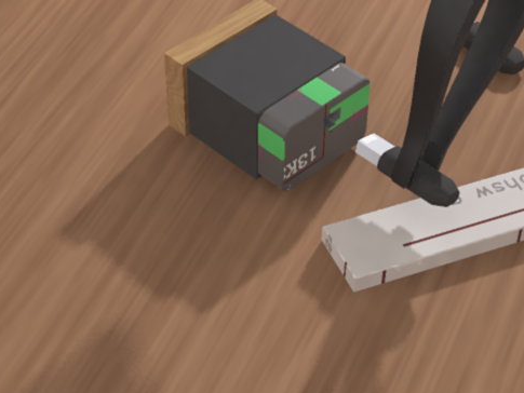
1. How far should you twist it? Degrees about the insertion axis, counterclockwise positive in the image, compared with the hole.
+12.1

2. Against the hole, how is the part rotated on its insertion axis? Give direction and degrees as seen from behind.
Clockwise 12.1°

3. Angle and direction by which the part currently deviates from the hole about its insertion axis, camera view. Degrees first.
12.1° clockwise

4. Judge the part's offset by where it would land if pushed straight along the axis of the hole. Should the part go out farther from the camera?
No

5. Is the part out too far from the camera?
Yes

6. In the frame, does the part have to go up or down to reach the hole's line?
It has to go up in the frame.
